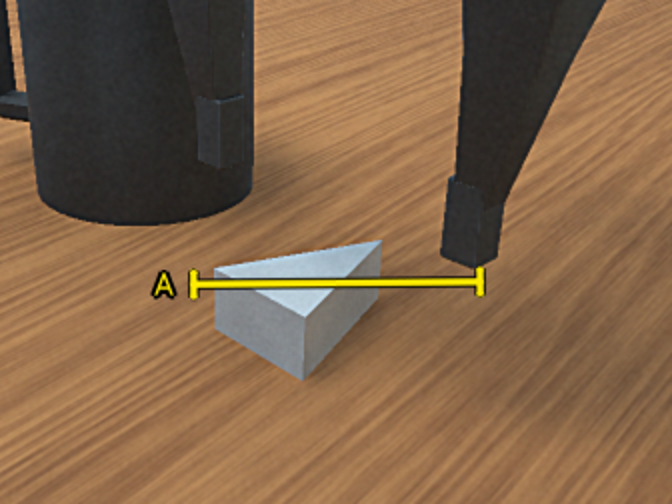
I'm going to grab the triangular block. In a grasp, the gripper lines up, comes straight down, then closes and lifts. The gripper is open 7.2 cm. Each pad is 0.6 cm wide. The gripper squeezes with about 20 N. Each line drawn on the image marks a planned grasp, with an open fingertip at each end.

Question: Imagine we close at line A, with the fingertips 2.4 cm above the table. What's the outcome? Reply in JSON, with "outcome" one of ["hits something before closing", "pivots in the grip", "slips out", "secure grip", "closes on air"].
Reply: {"outcome": "closes on air"}
